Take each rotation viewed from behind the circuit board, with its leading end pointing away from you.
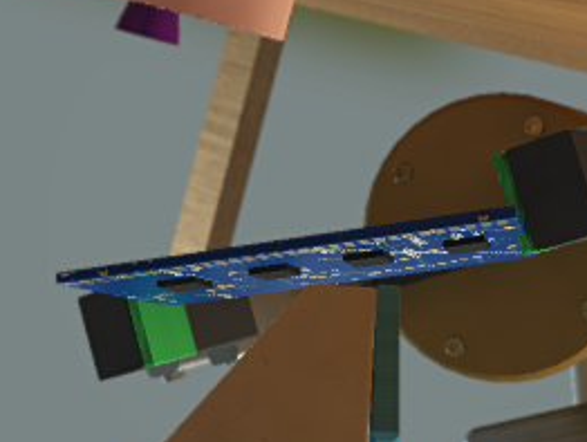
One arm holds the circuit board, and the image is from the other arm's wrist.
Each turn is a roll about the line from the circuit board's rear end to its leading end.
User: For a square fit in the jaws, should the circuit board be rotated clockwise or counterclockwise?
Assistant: clockwise
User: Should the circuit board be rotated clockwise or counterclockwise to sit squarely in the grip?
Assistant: clockwise
